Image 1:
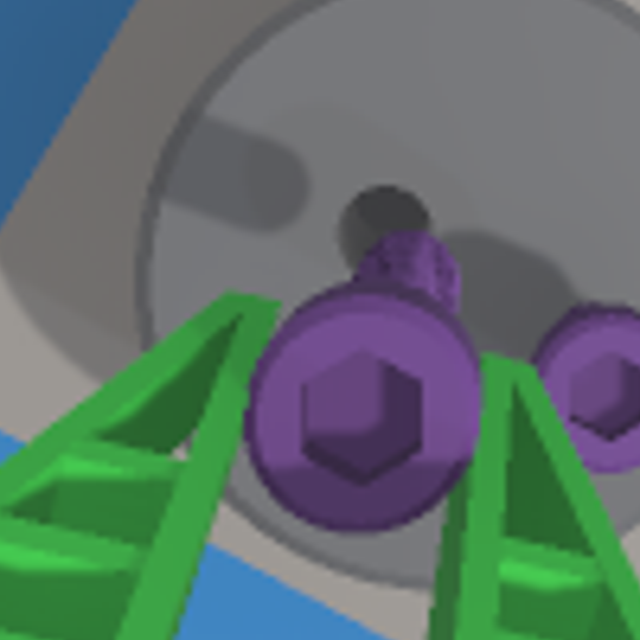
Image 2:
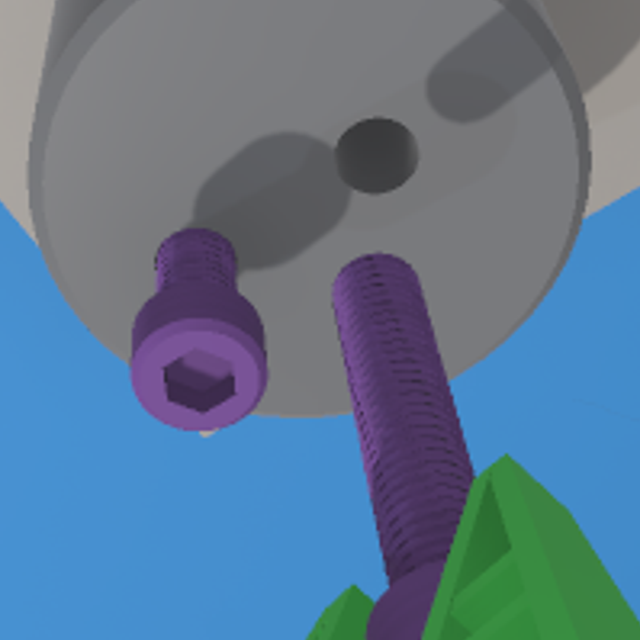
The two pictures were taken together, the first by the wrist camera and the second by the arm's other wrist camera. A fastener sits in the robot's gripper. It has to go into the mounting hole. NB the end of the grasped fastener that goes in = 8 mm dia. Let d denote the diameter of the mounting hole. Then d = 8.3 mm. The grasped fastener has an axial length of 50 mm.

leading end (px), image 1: [408, 280]
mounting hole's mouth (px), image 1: [384, 233]
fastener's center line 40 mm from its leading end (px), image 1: [374, 380]
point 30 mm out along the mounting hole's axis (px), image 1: [368, 285]
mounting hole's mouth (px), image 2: [376, 156]
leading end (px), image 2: [375, 290]
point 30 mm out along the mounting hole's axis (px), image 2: [413, 329]
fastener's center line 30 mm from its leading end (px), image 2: [427, 506]
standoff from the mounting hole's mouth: 20.8 mm
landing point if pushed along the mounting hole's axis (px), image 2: [354, 174]
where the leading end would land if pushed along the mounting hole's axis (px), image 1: [415, 244]
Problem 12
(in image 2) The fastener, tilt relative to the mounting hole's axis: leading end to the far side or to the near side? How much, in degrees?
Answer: far side, 0.8°
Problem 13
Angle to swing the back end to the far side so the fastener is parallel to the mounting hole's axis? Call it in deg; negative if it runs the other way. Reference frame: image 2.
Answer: +0.8
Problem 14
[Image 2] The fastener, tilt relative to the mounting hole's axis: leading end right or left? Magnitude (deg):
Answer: left, 1.2°
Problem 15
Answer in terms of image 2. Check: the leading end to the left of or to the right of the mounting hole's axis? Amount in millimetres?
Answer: left, 2.5 mm
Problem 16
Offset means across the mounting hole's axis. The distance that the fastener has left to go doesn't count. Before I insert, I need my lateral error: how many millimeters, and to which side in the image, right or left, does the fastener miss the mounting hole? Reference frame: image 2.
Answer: 2.5 mm, left
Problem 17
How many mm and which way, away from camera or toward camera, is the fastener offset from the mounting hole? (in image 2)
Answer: 1.4 mm away from the camera.
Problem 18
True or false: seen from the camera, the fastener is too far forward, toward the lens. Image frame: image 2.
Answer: False
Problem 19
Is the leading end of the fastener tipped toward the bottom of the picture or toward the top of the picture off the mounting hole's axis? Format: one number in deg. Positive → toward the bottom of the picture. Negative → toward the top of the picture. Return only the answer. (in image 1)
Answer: +0.4
